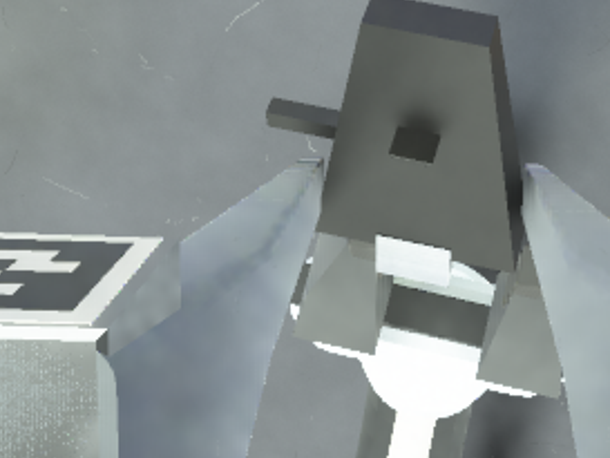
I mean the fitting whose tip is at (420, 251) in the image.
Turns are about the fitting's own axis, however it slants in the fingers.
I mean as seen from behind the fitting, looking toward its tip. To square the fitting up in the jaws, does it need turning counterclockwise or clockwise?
counterclockwise
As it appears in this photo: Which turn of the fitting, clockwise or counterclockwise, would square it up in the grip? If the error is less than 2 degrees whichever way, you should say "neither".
counterclockwise
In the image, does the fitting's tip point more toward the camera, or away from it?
away
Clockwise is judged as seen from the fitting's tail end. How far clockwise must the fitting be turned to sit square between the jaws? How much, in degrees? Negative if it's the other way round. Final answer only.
-12
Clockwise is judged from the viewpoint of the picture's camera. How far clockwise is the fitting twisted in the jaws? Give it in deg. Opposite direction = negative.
+12
